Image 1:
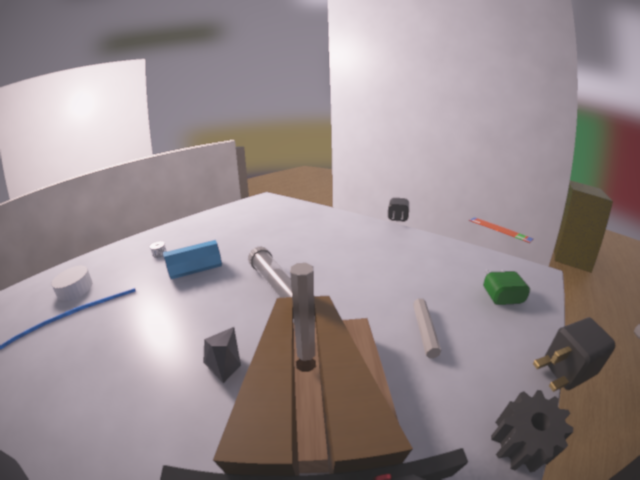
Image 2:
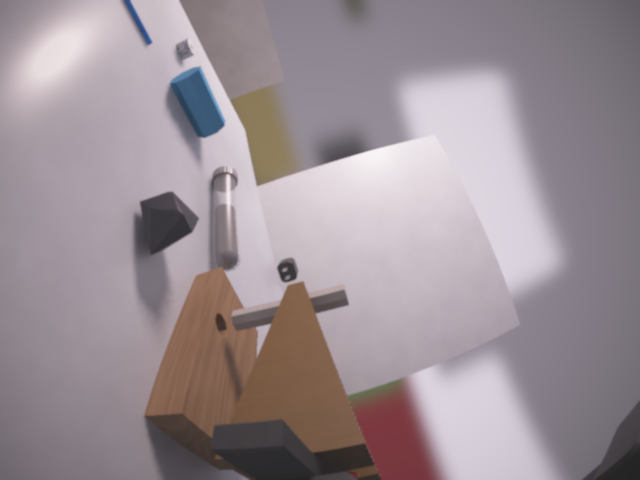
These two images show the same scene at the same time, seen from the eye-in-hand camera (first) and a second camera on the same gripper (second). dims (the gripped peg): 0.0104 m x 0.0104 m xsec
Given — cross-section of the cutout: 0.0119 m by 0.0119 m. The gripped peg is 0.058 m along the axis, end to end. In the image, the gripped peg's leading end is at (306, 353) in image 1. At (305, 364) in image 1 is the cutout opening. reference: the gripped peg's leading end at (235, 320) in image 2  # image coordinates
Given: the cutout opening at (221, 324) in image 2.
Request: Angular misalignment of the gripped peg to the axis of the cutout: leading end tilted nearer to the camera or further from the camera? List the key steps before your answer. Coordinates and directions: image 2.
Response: If it were straight, the gripped peg would be seen about 69° from end-on
It's seen about 67° from end-on
Its rear end leans 69 - 67 = 2° nearer to the camera, so its leading end points further from the camera
Answer: further
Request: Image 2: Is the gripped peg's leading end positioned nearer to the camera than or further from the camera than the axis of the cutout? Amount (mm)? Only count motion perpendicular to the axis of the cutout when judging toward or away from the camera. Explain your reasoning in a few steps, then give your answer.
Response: Image 2: leading end at (235, 320), cutout at (221, 324)
Image 1: leading end at (306, 353), cutout at (305, 364)
Let g be the gap along the axis, d the offset away from image 2's camera, and s the offset downward in image 2
s ≈ -0.1 mm
In image 2 it looks 7.8 mm out along the axis: 0.91 g + 0.41 d = 7.8
In image 1 it looks 0.7 mm across the axis (right is positive): 0.64 d + 0.77 s = 0.7
Solving: g = 8.0 mm, d = 1.2 mm
Answer: 1.2 mm further
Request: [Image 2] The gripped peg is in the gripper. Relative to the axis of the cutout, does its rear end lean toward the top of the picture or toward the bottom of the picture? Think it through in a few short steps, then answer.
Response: Leading end at (235, 320)
50 mm back along its center line: (330, 298)
If it were straight, that would be at (329, 293)
The difference has a component of 5.0 px toward the bottom of the picture
At about 2.06 px/mm, that's 5.0 / 2.06 = 2.4 mm
Its rear end leans asin(2.4 / 50) = 3° that way, so its leading end points toward the top of the picture
Answer: down
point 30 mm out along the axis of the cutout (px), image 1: (302, 326)
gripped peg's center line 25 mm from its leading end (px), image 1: (304, 322)
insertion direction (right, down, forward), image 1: [0.03, 0.91, 0.41]
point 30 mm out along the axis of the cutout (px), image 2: (275, 310)
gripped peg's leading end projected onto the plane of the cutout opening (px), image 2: (222, 324)
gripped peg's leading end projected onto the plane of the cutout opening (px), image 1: (306, 362)
